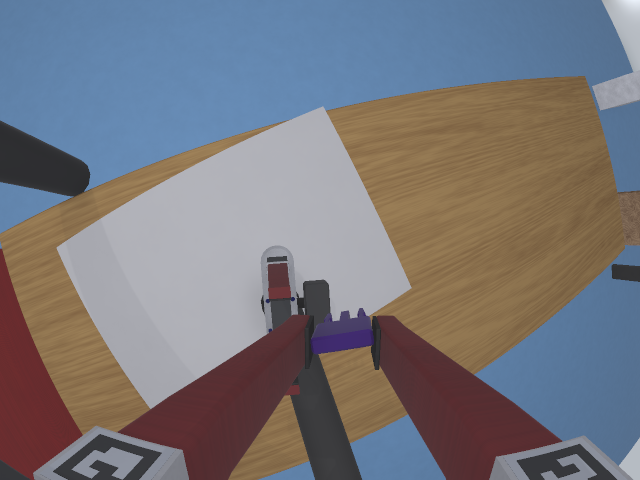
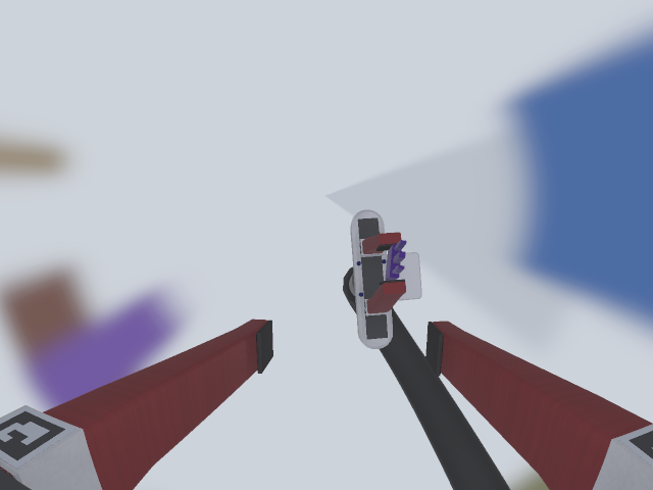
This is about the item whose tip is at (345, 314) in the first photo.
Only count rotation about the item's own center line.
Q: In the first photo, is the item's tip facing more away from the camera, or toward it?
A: Away

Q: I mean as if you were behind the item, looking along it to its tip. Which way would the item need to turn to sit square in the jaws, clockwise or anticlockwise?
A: Clockwise
